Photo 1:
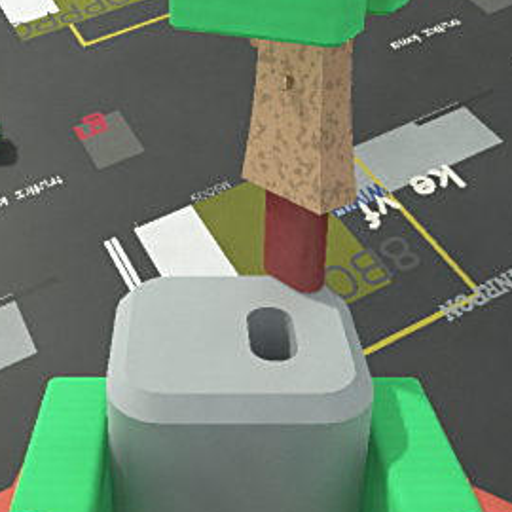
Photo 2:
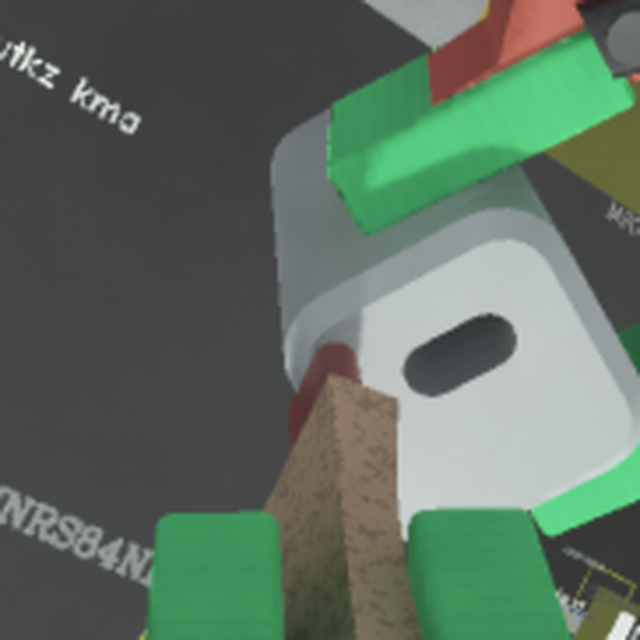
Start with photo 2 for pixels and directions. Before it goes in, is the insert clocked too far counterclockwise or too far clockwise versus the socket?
counterclockwise

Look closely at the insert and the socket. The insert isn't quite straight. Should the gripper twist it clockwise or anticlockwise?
clockwise

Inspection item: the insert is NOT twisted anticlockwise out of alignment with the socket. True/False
False

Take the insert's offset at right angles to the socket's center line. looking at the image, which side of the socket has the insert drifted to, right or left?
left

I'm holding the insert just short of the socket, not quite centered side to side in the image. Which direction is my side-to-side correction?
Rightward.
